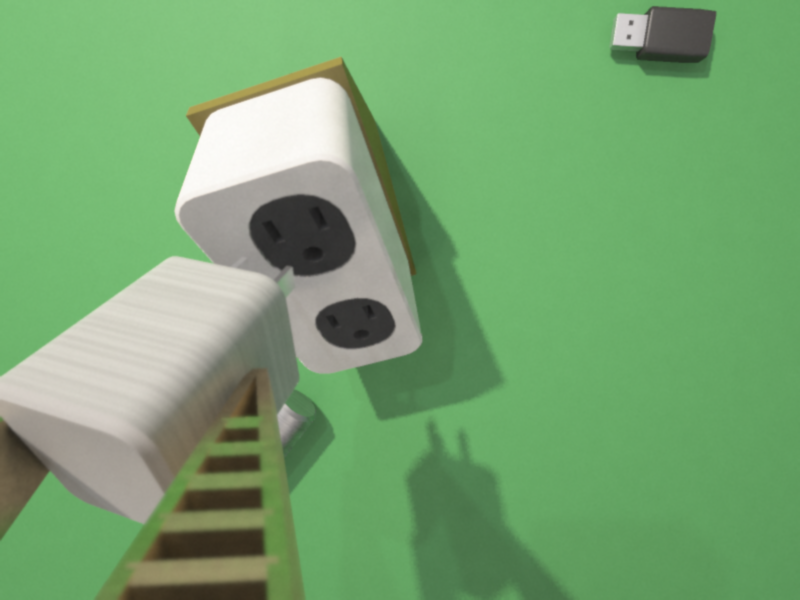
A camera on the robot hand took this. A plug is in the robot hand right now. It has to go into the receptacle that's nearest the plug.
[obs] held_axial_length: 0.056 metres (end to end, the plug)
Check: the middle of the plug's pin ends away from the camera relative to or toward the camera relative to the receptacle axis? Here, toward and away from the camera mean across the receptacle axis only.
away

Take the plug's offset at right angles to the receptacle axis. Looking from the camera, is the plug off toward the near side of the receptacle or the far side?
Far side

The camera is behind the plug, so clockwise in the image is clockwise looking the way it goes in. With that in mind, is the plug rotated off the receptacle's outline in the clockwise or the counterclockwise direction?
It's rotated off in the clockwise direction.

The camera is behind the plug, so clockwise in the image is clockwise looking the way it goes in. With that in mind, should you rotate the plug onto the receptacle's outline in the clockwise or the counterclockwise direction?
Rotate it in the counterclockwise direction.

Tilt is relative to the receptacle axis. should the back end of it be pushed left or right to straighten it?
right

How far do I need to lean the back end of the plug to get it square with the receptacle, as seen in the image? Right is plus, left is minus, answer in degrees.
26°

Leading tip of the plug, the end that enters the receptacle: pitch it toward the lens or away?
Toward the lens

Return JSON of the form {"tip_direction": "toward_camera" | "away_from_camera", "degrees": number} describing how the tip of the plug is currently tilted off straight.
{"tip_direction": "away_from_camera", "degrees": 7}

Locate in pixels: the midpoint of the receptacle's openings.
[304, 239]

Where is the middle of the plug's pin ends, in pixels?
[272, 287]

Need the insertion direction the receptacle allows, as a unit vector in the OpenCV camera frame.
[-0.13, -0.76, 0.64]

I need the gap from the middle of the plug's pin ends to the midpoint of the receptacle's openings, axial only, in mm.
9

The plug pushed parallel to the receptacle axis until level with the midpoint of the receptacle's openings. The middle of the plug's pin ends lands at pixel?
[275, 262]

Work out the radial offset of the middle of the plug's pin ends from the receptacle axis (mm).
12
